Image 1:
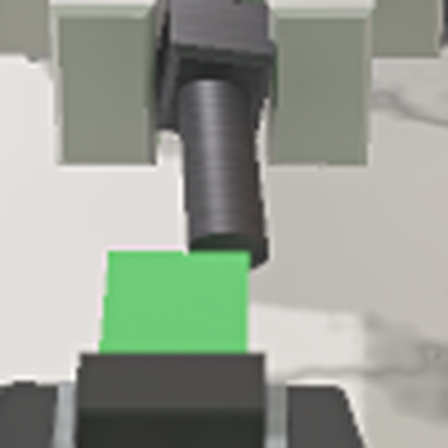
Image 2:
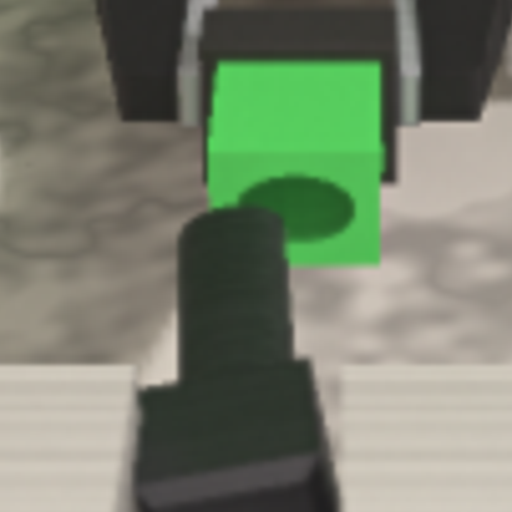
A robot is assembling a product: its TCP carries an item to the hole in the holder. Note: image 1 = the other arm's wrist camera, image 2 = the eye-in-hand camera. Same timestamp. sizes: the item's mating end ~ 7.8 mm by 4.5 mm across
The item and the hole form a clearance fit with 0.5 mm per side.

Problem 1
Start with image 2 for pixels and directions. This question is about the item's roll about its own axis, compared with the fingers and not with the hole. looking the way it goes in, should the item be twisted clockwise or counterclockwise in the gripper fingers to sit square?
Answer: clockwise
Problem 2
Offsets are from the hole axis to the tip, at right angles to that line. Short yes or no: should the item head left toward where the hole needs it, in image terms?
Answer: No
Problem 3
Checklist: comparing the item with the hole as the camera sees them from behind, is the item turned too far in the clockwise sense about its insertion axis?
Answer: No
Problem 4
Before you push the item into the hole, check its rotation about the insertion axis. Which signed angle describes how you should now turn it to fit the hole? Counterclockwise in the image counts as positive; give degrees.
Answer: -10°
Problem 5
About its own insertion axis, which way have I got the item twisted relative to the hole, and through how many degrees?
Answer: Counterclockwise, through 10 degrees.
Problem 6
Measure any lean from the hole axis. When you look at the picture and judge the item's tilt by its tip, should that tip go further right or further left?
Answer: The tip should go further right.
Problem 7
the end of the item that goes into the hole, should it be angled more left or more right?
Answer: right
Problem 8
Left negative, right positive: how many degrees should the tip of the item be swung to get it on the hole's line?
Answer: 4°
